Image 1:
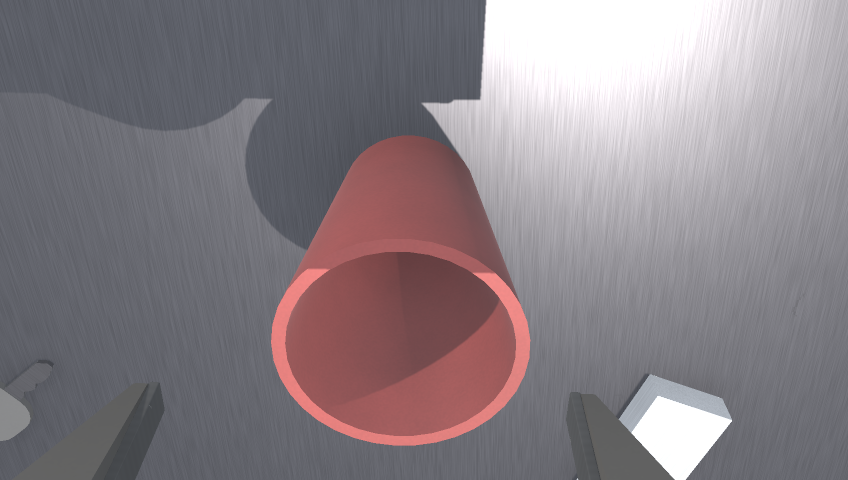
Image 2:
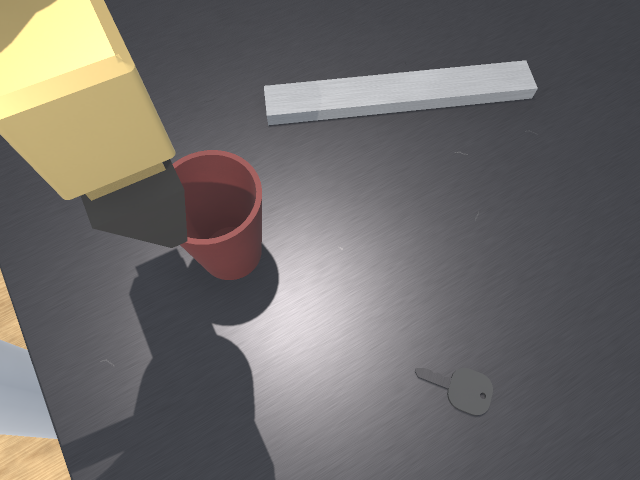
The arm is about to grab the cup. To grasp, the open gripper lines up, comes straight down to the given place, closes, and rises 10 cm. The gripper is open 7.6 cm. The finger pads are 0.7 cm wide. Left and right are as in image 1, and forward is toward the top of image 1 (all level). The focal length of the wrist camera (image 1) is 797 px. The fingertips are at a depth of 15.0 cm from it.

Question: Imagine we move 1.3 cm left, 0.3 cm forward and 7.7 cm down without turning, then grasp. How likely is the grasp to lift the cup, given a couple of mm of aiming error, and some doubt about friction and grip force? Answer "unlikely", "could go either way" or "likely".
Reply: unlikely

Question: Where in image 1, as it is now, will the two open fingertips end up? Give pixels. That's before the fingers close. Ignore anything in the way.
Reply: [198, 194] and [480, 201]

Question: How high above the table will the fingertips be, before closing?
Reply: 5.2 cm
